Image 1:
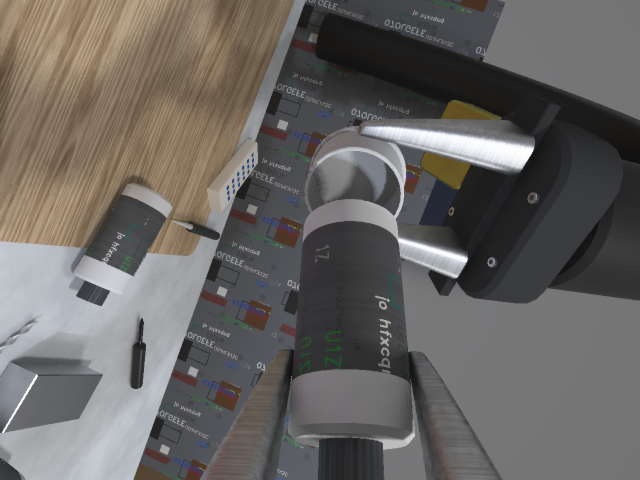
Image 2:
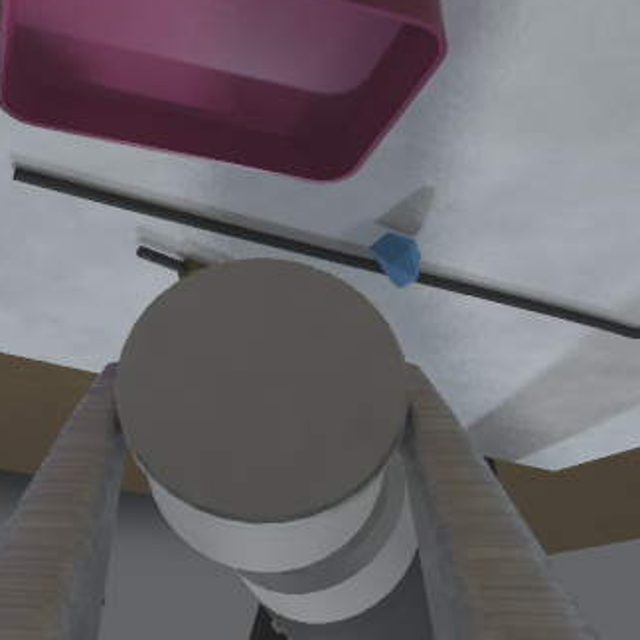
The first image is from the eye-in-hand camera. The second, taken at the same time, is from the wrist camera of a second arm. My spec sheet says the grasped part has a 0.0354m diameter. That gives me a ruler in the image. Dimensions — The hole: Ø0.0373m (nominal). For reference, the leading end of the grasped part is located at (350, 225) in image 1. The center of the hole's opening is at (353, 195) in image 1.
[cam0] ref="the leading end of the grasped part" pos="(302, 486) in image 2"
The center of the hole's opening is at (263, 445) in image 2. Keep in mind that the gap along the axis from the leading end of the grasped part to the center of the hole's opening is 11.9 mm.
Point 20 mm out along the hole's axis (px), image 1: (349, 219)
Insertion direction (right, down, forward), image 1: [0.15, -0.52, 0.84]
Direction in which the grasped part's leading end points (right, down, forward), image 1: [0.04, -0.83, 0.56]
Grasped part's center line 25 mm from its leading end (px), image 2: (350, 562)
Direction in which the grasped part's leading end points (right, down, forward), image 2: [-0.43, -0.77, -0.47]
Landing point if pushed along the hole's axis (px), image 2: (303, 456)
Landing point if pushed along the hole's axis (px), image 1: (352, 211)

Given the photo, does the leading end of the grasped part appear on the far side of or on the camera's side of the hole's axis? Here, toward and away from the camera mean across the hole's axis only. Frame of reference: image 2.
Camera's side

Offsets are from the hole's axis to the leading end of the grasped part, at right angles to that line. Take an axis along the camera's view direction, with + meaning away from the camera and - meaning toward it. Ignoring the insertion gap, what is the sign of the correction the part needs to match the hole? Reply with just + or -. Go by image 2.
+

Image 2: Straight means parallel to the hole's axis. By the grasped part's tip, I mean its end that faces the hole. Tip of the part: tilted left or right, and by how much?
Left by 21.9°

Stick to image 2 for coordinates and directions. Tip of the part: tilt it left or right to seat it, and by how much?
Right by 21.9°

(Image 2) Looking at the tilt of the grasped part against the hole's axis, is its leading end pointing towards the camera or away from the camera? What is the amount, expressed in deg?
11.9° away

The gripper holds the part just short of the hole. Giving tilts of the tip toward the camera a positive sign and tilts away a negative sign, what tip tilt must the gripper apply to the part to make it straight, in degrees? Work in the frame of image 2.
+11.9°

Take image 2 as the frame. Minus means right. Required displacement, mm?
7 mm

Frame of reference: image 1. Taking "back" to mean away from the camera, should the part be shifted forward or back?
forward

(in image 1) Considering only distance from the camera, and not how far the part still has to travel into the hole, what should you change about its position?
Move it closer to the camera
